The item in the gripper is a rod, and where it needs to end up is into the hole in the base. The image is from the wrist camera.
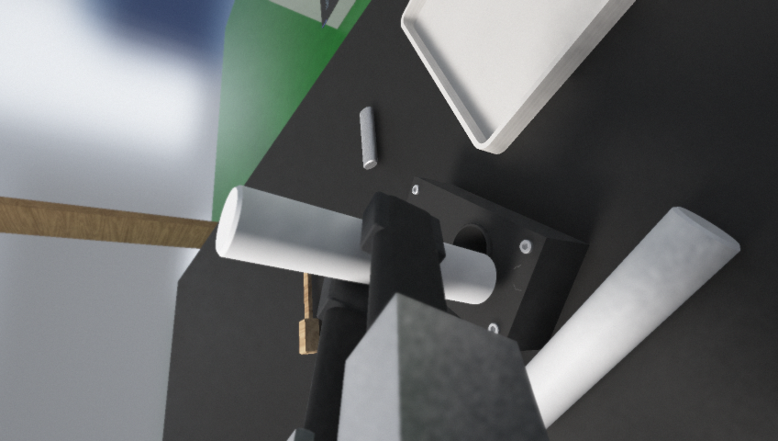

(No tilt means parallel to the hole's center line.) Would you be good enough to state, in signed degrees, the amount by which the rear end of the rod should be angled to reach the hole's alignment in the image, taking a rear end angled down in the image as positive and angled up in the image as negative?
+6.7°

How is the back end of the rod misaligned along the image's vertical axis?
Tilted up

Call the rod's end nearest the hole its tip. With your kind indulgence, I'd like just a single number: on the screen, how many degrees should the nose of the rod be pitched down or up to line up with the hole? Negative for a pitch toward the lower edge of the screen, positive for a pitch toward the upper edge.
+6.7°

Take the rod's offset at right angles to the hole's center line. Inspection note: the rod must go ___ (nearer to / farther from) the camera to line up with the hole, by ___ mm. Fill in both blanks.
Farther from, 10 mm

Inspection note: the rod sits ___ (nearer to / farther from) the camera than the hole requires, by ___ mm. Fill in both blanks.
Nearer to, 10 mm

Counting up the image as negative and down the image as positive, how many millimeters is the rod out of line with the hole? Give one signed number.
+10 mm
